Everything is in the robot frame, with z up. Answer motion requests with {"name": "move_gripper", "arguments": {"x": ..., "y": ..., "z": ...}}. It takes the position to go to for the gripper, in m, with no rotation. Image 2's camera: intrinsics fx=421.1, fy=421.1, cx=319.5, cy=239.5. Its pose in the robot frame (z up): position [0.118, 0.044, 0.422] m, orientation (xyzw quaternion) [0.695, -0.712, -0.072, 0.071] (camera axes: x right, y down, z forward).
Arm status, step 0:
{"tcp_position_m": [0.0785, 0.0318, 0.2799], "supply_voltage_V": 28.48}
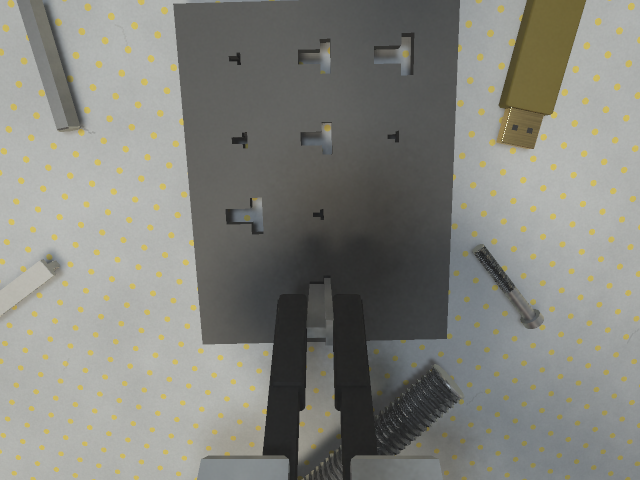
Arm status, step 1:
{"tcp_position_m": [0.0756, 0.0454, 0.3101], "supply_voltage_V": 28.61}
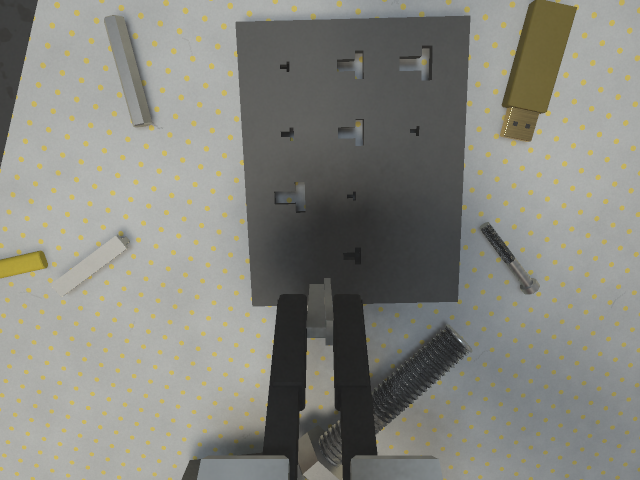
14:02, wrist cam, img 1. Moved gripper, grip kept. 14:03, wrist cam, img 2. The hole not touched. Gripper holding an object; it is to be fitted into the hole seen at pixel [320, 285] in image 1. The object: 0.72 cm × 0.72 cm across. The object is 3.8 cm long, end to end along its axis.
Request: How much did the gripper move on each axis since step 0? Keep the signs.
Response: [-0.0029, 0.0136, 0.0302]
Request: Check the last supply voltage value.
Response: 28.61 V
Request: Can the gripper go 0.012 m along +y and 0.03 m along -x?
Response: {"name": "move_gripper", "arguments": {"x": 0.0456, "y": 0.0574, "z": 0.3101}}
